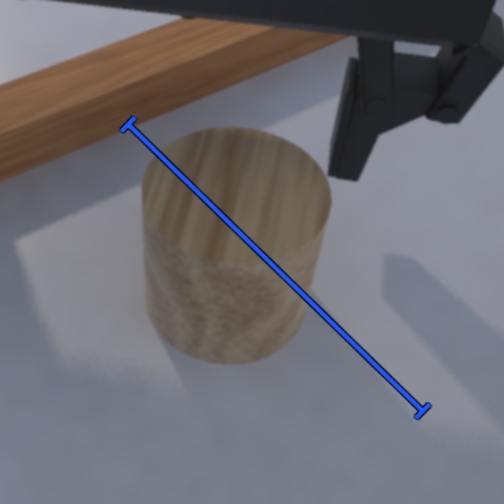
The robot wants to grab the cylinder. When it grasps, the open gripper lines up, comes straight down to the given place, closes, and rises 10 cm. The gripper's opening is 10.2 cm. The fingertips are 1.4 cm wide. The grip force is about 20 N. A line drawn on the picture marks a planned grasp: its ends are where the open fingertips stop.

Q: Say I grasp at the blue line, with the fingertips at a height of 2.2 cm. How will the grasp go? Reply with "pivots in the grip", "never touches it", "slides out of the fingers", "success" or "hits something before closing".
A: success
